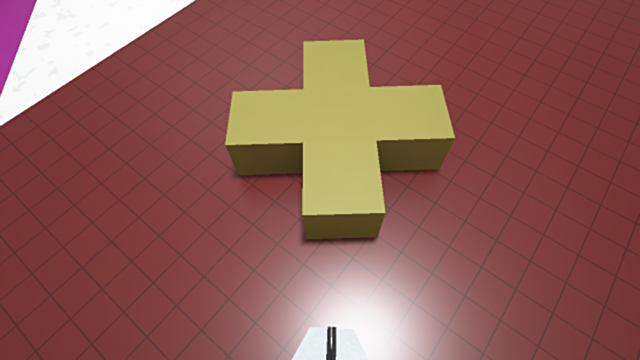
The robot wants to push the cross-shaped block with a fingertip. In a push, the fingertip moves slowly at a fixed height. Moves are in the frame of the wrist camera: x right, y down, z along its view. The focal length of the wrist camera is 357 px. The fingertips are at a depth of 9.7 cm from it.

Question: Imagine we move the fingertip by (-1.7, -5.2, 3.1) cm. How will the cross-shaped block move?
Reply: It slides, and turns clockwise by about 20° (seen from above).

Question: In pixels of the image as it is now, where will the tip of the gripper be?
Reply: (281, 164)

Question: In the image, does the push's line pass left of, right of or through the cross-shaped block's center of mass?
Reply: Left of it

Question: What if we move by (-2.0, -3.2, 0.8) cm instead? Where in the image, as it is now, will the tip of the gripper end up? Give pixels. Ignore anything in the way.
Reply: (262, 229)
